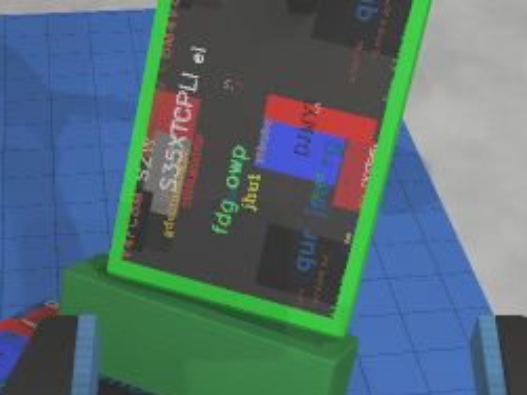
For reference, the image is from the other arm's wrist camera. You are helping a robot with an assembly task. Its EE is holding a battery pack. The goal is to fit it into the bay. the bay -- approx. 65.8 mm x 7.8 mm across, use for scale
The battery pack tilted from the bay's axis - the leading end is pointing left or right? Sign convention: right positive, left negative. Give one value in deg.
-2
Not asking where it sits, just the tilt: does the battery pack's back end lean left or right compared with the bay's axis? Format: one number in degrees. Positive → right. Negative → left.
+2
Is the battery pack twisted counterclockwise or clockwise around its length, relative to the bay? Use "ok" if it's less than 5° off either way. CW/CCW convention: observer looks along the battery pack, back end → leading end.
Counterclockwise
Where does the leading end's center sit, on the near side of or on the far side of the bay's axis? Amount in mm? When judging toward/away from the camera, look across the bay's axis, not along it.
3 mm to the near side
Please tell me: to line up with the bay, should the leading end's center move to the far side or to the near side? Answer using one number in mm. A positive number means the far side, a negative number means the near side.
+3
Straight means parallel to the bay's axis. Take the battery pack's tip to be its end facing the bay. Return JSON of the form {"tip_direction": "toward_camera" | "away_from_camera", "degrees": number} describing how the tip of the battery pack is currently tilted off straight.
{"tip_direction": "toward_camera", "degrees": 8}
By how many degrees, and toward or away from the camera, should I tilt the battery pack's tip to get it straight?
8 degrees, away from the camera.
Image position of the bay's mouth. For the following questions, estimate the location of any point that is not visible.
(209,303)
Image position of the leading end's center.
(225,305)
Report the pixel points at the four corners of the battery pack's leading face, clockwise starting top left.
(111,275), (117,272), (341,335), (338,339)
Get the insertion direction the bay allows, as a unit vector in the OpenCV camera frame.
[-0.18, 0.89, 0.41]
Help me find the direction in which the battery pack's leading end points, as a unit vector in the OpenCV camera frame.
[-0.22, 0.94, 0.28]
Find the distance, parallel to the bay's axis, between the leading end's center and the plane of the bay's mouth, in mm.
1 mm
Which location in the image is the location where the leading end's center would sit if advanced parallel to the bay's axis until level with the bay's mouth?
(224,310)
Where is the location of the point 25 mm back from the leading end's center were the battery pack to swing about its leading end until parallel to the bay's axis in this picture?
(241,214)
